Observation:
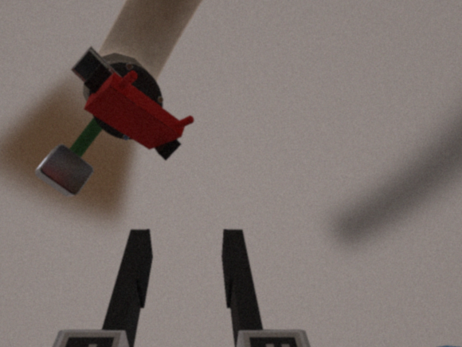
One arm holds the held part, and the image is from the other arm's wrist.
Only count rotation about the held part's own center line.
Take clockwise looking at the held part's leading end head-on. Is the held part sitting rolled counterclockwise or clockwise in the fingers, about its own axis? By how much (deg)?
Counterclockwise, 12 degrees
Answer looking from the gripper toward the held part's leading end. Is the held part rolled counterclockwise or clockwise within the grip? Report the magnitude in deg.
Clockwise, 12 degrees
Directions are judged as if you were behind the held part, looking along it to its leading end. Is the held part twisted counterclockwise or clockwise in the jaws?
Clockwise
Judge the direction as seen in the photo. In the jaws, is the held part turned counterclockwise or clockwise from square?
Counterclockwise
